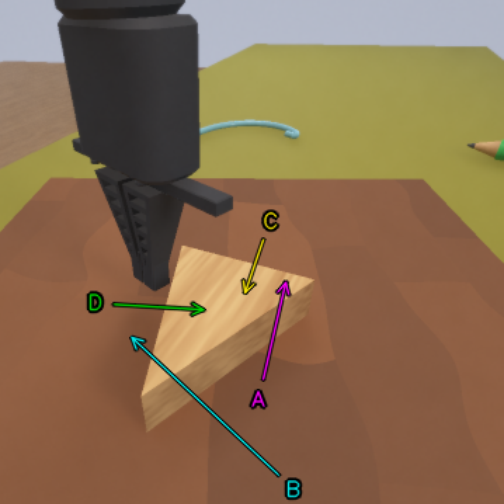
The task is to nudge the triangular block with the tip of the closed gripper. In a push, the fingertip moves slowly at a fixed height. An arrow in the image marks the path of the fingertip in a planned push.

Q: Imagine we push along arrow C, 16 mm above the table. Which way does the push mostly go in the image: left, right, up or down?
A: down

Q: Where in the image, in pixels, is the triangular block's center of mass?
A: [217, 313]

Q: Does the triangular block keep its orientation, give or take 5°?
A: No.
